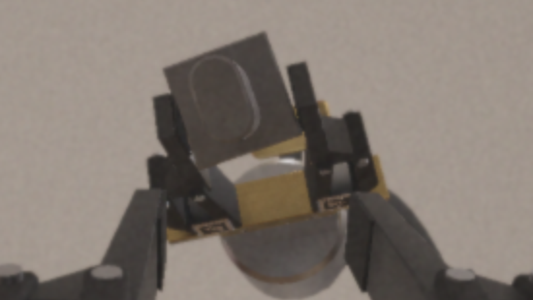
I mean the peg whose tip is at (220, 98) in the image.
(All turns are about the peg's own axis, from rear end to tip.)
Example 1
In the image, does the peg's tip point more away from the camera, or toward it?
Toward

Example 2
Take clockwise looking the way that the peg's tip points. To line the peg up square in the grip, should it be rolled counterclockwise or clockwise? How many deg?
Counterclockwise, 7°
